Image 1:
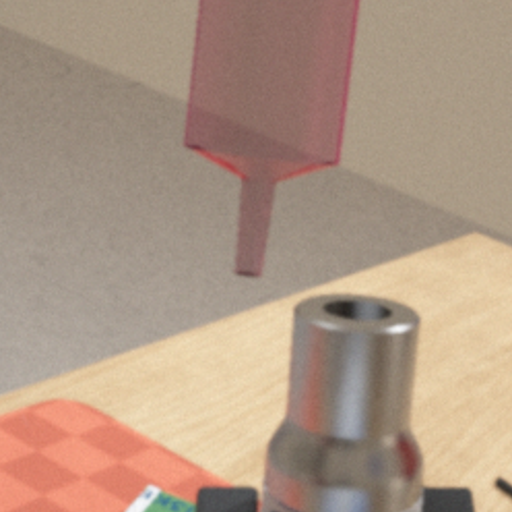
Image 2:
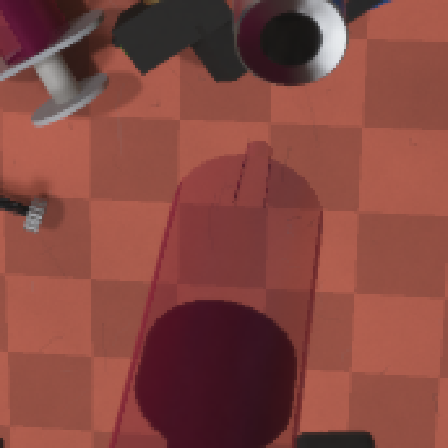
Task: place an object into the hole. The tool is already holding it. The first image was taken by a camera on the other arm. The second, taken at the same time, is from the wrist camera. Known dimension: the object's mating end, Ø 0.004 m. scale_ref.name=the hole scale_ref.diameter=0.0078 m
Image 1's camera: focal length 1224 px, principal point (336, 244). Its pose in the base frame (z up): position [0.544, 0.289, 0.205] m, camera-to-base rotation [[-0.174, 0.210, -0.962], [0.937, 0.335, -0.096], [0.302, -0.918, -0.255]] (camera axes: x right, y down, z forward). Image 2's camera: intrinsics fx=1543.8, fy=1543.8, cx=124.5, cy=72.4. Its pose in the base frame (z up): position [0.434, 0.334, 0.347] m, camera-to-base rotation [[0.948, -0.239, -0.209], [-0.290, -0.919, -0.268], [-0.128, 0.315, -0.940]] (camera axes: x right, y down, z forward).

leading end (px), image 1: (247, 274)
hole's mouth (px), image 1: (357, 310)
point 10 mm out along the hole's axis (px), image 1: (364, 221)
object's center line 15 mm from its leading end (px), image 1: (262, 148)
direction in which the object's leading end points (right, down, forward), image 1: [-0.12, 0.99, 0.11]
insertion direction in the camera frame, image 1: [-0.08, 0.97, 0.23]
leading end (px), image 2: (259, 150)
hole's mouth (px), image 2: (291, 39)
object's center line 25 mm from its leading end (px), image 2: (236, 273)
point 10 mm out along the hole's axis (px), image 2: (294, 82)
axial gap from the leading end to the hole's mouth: 0.3 mm
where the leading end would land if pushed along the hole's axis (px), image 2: (259, 148)
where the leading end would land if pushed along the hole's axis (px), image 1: (247, 277)

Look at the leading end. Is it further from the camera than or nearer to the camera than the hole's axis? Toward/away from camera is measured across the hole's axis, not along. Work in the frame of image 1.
further

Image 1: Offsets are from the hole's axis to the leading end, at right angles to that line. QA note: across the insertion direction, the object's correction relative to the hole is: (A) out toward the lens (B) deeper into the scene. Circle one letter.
A

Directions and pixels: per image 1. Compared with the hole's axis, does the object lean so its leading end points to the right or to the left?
left

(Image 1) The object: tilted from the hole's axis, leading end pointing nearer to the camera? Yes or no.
yes

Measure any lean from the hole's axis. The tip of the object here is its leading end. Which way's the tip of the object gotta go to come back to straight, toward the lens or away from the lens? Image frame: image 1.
Away
